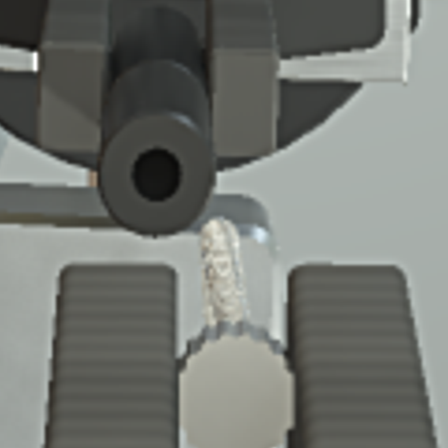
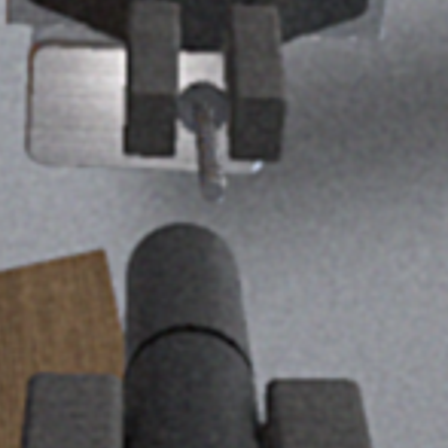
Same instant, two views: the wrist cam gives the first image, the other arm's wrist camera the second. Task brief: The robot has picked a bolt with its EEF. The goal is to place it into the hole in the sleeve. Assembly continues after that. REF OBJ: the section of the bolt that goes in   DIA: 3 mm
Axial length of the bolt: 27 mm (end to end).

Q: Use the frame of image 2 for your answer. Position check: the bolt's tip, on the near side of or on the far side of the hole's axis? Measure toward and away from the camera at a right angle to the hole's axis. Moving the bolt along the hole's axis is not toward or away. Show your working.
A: Tip at (212, 191), hole at (181, 275)
Gap along the axis ≈ 25.9 mm
Pushed straight in, it lands at (227, 308)
Its miss has a component of 37.4 px to the far side
Scale that way ≈ 10.0 px/mm
Offset = 37.4 / 10.0 = 3.7 mm
Answer: far side
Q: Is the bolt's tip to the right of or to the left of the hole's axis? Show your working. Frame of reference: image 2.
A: Tip at (212, 191), hole at (181, 275)
Gap along the axis ≈ 25.9 mm
Pushed straight in, it lands at (227, 308)
Its miss has a component of 42.6 px right
Scale that way ≈ 10.36 px/mm
Offset = 42.6 / 10.36 = 4.1 mm
Answer: right
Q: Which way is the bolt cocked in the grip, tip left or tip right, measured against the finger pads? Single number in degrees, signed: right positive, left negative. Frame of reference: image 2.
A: 0
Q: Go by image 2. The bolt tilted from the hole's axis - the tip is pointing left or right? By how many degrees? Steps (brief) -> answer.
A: Tip at (212, 191)
20 mm back along its center line: (204, 124)
If it were straight, that would be at (204, 124)
The difference has a component of 0.0 px right
At about 7.59 px/mm, that's 0.0 / 7.59 = 0.0 mm
Its back end leans asin(0.0 / 20) = 0° that way
Answer: 0°
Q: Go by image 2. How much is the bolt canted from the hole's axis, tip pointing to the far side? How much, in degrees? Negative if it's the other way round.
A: 0
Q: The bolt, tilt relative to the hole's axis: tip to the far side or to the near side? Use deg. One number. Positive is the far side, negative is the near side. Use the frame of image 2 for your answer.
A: 0
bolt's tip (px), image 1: (218, 237)
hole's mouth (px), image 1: (156, 174)
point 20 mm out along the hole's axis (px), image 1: (156, 254)
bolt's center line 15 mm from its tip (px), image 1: (226, 317)
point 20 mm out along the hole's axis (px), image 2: (176, 185)
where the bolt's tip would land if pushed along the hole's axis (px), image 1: (207, 138)
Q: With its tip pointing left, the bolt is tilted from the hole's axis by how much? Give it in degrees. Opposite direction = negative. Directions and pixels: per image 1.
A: 0
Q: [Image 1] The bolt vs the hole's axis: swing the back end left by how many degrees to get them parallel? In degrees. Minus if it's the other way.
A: 0
